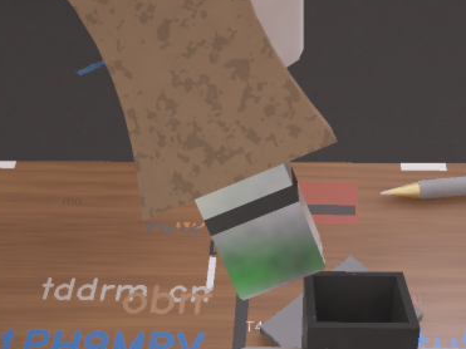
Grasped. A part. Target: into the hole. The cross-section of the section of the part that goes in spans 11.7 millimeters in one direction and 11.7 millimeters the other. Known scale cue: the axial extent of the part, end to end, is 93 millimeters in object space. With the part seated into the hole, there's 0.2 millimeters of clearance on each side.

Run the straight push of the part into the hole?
No. Swing the part's tail end 24° right and 9° towards the camera, pivoting on its tip. Move the part 10.4 mm right and 1.6 mm away from the camera. Then guide it straight in.

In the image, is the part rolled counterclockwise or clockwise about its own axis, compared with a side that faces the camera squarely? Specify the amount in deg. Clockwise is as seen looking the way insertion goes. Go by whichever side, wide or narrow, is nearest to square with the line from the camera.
clockwise, 8°

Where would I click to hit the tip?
[283, 270]

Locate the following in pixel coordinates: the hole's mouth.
[358, 297]

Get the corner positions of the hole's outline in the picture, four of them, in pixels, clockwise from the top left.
[312, 275], [395, 276], [409, 322], [316, 322]

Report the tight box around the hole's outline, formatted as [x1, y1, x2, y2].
[312, 275, 409, 322]

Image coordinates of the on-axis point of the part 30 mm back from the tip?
[191, 57]

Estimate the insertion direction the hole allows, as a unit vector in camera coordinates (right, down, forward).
[0.00, 0.87, 0.49]

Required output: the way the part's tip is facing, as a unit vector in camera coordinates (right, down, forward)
[0.38, 0.88, 0.29]

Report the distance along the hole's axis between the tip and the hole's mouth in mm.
4.8 mm

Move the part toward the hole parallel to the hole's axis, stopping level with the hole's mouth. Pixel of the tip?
[283, 300]
